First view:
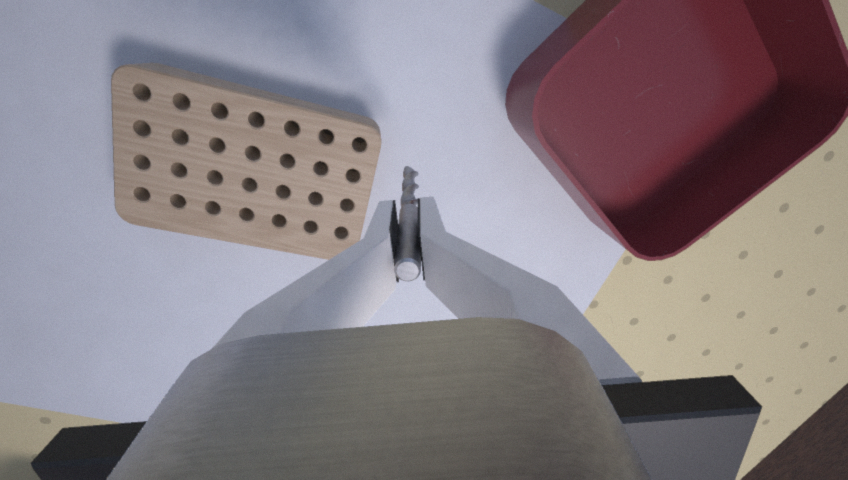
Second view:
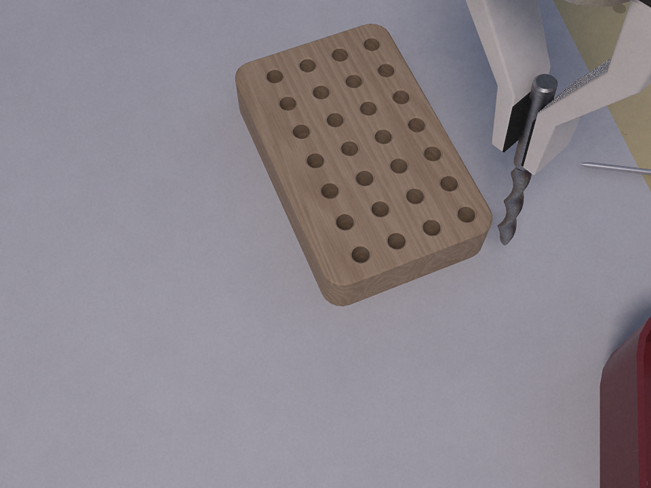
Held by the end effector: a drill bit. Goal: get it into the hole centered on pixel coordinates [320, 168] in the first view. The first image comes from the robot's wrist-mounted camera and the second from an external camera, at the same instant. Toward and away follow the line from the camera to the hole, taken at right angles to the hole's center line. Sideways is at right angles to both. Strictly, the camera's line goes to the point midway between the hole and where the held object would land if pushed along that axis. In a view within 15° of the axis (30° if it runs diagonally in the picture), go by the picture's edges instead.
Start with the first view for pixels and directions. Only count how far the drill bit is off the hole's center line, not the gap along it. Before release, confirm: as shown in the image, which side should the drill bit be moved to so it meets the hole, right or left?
Left
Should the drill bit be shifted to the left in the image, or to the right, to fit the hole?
It should be shifted to the left.
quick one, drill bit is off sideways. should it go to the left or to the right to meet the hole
to the left
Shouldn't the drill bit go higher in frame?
No
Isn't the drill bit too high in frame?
Yes
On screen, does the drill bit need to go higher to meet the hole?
No
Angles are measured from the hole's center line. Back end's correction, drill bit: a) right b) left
a
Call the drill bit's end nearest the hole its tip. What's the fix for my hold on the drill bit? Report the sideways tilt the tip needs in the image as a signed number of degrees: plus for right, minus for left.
-5.4°
